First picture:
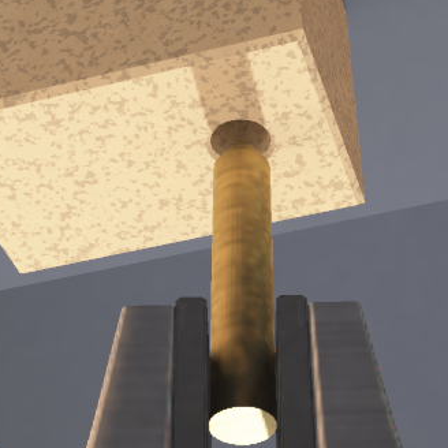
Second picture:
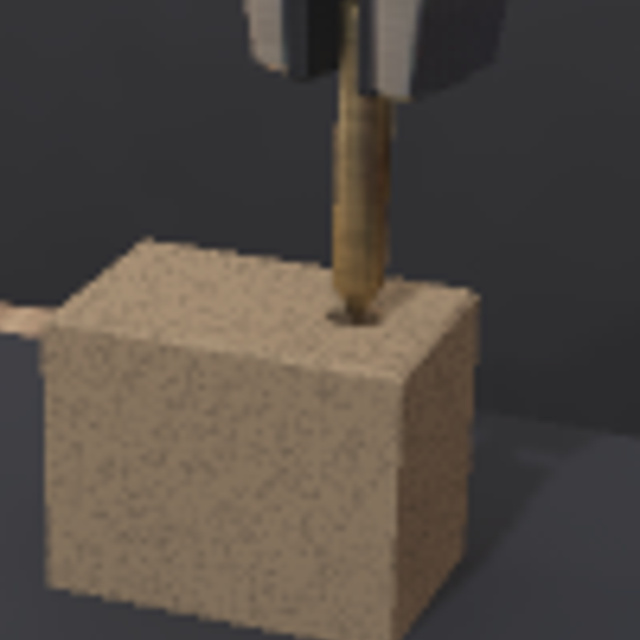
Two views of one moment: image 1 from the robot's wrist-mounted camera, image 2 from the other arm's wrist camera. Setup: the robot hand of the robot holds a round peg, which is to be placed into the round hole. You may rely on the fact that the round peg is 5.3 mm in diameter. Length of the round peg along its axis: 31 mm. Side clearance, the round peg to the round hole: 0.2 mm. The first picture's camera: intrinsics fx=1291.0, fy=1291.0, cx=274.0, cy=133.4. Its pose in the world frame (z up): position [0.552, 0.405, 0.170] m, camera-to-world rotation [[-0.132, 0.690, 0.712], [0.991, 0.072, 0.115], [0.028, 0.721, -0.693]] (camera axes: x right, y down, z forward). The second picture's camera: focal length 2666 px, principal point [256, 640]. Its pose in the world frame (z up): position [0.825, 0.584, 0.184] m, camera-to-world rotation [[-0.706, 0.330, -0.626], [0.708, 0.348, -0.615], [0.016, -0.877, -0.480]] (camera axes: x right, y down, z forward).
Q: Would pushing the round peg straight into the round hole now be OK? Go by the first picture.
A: Yes. It's lined up and straight, so slide it straight in.

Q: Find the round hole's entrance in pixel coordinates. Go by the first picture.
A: [240, 143]

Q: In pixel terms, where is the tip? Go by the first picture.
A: [241, 144]

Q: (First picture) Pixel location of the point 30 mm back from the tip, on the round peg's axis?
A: [242, 413]

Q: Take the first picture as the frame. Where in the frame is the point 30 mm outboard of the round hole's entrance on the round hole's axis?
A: [244, 418]

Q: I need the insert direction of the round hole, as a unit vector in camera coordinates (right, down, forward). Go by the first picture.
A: [-0.03, -0.72, 0.69]

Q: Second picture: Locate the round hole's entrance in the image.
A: [355, 314]

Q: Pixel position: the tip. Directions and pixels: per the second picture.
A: [356, 313]

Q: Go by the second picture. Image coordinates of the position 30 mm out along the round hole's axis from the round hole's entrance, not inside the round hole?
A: [365, 17]

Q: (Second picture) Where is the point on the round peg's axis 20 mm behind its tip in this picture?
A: [365, 117]

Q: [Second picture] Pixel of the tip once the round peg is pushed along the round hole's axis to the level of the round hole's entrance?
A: [356, 314]

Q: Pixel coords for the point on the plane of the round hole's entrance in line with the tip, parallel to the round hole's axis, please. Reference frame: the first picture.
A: [241, 143]
